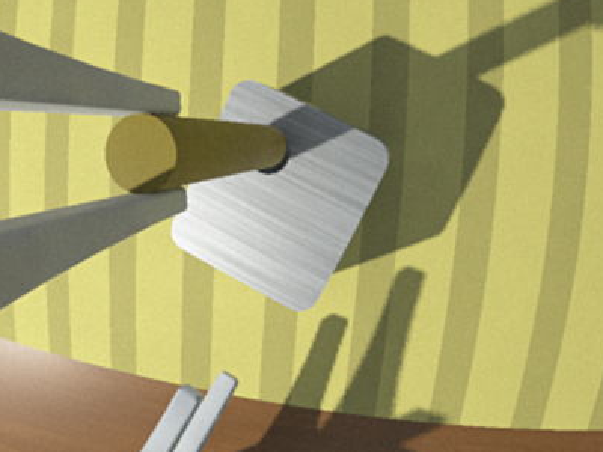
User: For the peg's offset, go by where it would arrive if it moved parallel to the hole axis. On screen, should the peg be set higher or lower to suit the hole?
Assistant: lower
